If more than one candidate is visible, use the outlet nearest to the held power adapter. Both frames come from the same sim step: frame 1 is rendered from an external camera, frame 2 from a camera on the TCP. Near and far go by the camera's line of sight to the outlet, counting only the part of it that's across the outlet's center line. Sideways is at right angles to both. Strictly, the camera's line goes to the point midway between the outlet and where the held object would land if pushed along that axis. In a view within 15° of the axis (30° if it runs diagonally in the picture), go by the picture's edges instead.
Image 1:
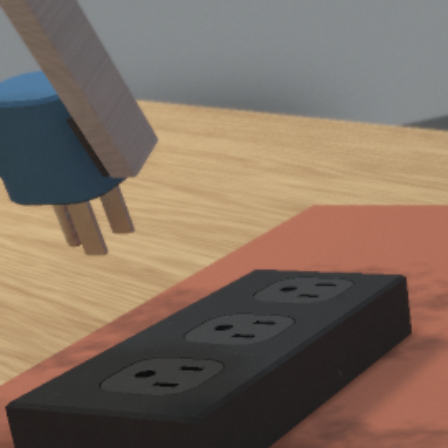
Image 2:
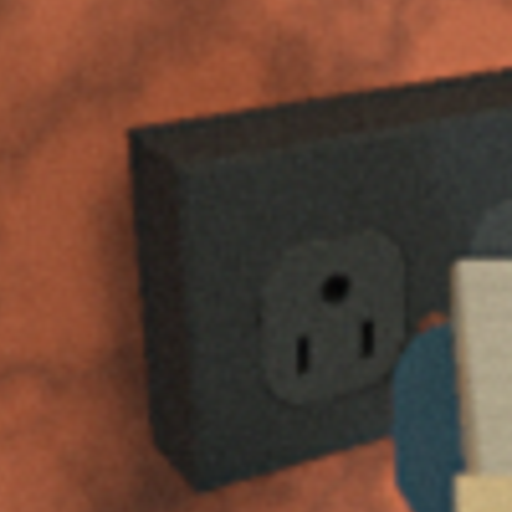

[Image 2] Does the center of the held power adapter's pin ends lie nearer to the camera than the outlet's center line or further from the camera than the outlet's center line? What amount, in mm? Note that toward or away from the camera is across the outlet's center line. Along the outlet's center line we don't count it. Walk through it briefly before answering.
Image 2: leading end at (434, 363), outlet at (335, 320)
Image 1: leading end at (95, 243), outlet at (162, 375)
Let g be the gap along the axis, d the offset away from image 2's camera, and s the offset downward in image 2
s ≈ -4.1 mm
In image 2 it looks 15.2 mm out along the axis: 0.61 g + 0.79 d + 0.01 s = 15.2
In image 1 it looks 37.4 mm out along the axis: 0.95 g + 0.04 d - 0.32 s = 37.4
Solving: g = 38.4 mm, d = -10.4 mm
So: nearer, 10.4 mm
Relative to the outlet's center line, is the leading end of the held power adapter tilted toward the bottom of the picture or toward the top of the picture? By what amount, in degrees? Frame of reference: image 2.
up, 7 degrees
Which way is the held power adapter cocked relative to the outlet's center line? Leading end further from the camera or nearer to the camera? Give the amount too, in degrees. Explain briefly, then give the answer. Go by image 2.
If it were straight, the held power adapter would be seen about 42° from end-on
It's seen about 33° from end-on
Its tail end leans 42 - 33 = 9° nearer to the camera, so its leading end points further from the camera
So: further, 9 degrees
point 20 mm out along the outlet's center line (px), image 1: (150, 306)
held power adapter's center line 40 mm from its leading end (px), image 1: (40, 98)
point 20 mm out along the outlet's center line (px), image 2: (395, 367)
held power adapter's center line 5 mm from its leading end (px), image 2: (446, 378)
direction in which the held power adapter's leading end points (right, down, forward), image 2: [-0.36, -0.41, 0.84]
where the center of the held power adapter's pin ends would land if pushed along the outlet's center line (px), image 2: (311, 269)
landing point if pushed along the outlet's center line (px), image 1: (121, 378)
